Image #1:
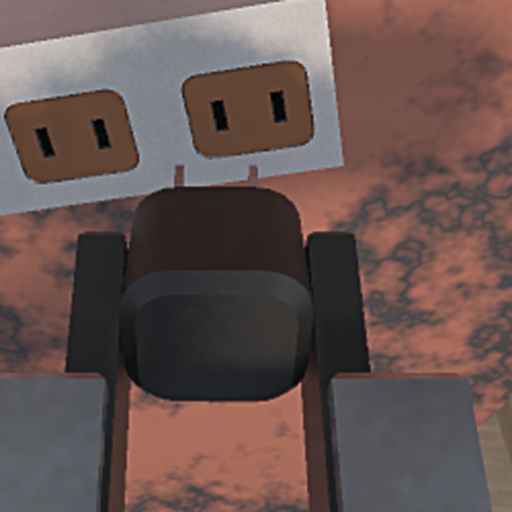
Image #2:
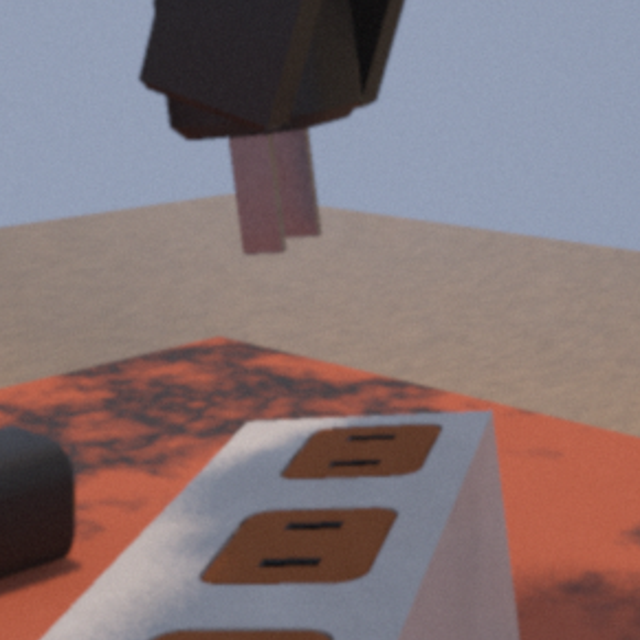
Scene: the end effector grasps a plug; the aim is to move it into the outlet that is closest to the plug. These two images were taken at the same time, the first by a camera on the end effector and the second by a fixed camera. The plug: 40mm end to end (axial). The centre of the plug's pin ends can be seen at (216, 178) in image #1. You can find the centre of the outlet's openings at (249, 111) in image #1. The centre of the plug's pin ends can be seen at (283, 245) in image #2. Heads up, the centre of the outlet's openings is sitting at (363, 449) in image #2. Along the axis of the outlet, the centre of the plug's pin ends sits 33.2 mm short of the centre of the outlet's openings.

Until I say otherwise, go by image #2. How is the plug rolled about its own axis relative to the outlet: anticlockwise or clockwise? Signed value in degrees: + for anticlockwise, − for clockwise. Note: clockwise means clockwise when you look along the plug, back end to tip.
-10.5
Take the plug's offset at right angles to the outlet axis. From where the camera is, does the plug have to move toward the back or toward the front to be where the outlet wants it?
back
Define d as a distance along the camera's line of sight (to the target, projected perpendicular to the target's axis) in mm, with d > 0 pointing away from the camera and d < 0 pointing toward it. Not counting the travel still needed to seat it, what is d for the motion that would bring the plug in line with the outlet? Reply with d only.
4.1
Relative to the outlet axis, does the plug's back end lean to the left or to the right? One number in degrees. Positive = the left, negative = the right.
0.0
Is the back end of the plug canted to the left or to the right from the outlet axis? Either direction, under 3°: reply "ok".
ok
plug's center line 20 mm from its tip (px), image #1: (216, 252)
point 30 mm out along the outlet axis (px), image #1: (254, 193)
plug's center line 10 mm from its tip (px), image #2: (275, 178)
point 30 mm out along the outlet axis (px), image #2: (338, 255)
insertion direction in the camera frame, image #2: [0.13, 0.99, 0.08]
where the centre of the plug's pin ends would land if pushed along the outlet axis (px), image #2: (311, 463)
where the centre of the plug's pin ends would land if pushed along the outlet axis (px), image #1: (216, 88)
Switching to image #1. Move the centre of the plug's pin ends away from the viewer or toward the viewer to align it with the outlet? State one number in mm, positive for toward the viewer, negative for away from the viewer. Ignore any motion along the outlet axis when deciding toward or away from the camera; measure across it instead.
-5.8
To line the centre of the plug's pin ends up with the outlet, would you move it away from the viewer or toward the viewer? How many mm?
5.8 mm away
